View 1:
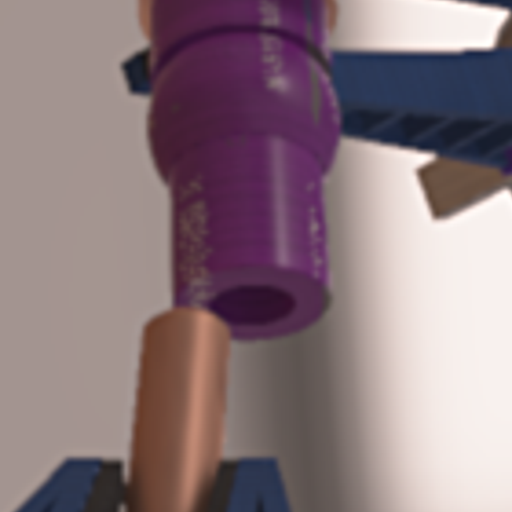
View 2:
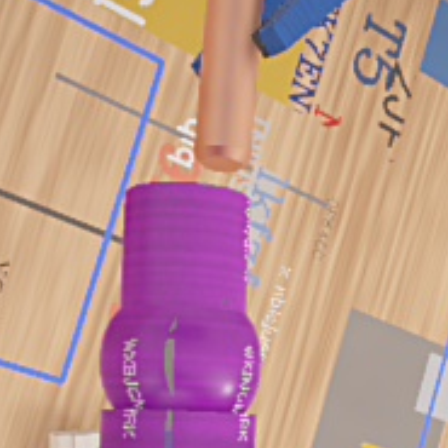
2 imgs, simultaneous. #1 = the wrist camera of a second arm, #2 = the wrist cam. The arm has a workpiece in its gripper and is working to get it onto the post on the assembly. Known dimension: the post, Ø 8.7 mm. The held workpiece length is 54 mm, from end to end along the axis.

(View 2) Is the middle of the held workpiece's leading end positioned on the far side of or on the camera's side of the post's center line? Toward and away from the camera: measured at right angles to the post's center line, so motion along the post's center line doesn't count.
Camera's side
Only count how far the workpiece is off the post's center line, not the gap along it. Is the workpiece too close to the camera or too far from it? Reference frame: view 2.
Too close
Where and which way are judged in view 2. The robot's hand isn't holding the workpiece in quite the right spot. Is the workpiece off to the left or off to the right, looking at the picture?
It's off to the left.
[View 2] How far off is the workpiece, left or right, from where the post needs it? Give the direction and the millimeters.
4.4 mm left
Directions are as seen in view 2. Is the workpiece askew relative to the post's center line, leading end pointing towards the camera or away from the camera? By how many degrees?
Towards, 8 deg
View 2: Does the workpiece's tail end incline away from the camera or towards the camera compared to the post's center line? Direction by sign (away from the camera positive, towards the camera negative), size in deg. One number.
+8
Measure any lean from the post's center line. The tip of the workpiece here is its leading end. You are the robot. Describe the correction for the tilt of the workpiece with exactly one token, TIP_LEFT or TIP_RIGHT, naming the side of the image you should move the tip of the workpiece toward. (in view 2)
TIP_RIGHT
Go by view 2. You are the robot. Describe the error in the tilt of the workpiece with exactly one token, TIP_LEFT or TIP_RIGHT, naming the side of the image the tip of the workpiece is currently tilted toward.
TIP_LEFT
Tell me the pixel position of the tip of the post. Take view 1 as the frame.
(187, 324)
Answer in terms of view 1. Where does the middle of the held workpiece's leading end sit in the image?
(252, 305)
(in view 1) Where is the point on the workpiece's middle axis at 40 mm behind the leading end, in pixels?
(238, 9)
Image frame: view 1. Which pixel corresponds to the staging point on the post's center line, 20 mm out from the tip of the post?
(200, 167)
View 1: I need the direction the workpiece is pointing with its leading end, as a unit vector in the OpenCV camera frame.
[0.08, 0.87, -0.48]
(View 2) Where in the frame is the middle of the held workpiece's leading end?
(188, 195)
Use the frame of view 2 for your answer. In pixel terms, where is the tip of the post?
(221, 164)
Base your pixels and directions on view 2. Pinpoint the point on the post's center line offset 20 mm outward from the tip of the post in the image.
(211, 294)
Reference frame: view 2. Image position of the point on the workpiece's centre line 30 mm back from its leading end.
(179, 414)
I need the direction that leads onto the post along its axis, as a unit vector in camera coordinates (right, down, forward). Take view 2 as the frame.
[0.06, -0.98, 0.20]
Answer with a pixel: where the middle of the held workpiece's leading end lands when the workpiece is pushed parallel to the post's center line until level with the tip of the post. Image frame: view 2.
(193, 133)
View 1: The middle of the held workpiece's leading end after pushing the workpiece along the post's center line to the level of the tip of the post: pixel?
(248, 377)
